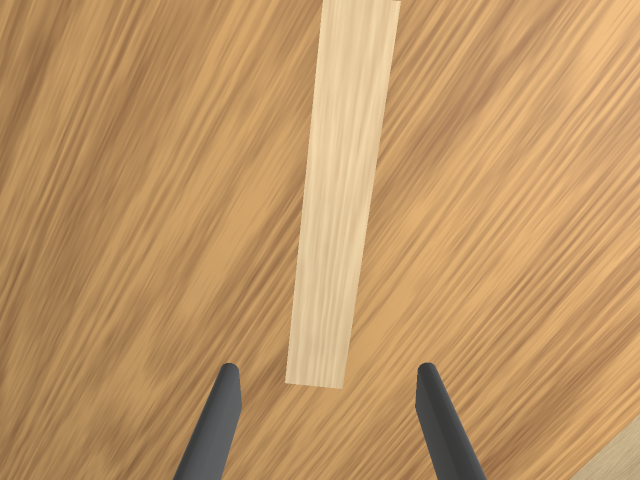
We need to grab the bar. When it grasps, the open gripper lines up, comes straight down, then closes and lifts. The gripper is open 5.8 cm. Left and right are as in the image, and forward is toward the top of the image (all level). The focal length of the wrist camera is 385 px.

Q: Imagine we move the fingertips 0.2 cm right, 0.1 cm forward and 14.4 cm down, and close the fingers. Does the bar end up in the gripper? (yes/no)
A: yes
